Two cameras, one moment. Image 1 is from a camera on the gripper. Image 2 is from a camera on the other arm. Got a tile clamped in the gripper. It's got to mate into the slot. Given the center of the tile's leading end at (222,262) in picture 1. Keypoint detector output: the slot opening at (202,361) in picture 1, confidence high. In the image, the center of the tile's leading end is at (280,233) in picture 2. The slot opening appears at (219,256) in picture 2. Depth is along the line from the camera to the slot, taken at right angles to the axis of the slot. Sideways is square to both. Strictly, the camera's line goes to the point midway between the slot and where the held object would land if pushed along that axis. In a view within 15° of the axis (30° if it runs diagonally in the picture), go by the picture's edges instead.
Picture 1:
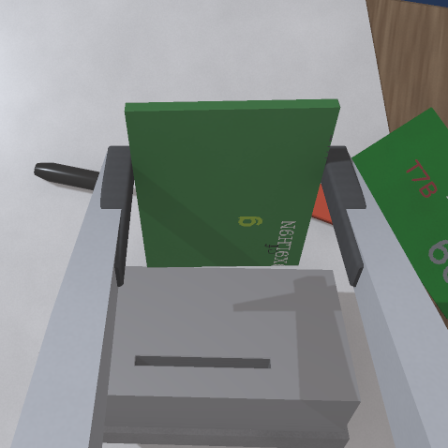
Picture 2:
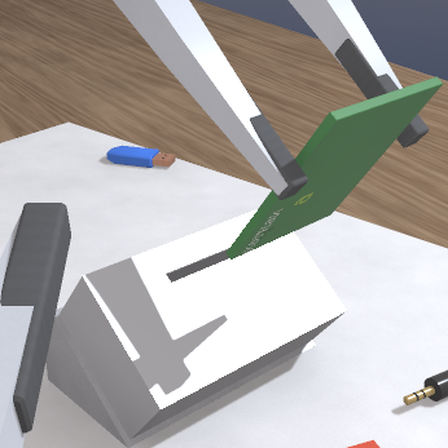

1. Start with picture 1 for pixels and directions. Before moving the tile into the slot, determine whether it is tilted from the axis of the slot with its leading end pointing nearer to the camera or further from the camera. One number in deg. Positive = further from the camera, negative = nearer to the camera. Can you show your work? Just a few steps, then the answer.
If it were straight, the tile would be seen about 35° from end-on
It's seen about 32° from end-on
Its back end leans 35 - 32 = 3° nearer to the camera, so its leading end points further from the camera
So: 3
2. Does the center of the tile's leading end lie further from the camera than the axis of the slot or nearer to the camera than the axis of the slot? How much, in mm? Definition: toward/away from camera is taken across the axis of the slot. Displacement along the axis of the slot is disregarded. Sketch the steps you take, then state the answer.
Picture 1: leading end at (222,262), slot at (202,361)
Picture 2: leading end at (280,233), slot at (219,256)
Let g be the gap along the axis, d the offset away from picture 1's camera, and s the offset to the right in picture 1
s ≈ 4.8 mm
In picture 1 it looks 30.5 mm out along the axis: 0.41 g + 0.91 d - 0.03 s = 30.5
In picture 2 it looks 19.3 mm out along the axis: 0.64 g - 0.34 d - 0.7 s = 19.3
Solving: g = 43.0 mm, d = 14.3 mm
So: Further, 14.3 mm
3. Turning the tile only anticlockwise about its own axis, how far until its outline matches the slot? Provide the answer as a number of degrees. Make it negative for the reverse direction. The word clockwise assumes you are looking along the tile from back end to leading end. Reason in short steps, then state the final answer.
Across its leading end, its midline runs from (147,263) to (297,261)
Matched to the slot, that would run from (147,262) to (297,263)
So it's rolled about 2° anticlockwise
So: -2
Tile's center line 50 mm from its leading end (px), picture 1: (228,158)
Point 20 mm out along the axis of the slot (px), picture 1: (203,335)
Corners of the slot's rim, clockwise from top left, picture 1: (135,355), (270,358), (271,368), (134,364)
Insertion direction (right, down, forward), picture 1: [0.01, 0.72, 0.70]
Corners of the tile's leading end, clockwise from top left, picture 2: (225,253), (325,208), (330,215), (230,260)
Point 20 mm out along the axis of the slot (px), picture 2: (242,230)
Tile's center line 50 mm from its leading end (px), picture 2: (356,138)
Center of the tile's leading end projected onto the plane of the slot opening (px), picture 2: (227,291)
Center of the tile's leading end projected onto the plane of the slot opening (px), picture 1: (217,327)
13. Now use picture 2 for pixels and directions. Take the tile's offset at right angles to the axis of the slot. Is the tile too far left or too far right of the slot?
right
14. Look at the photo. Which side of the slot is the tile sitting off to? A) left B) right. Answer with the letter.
B
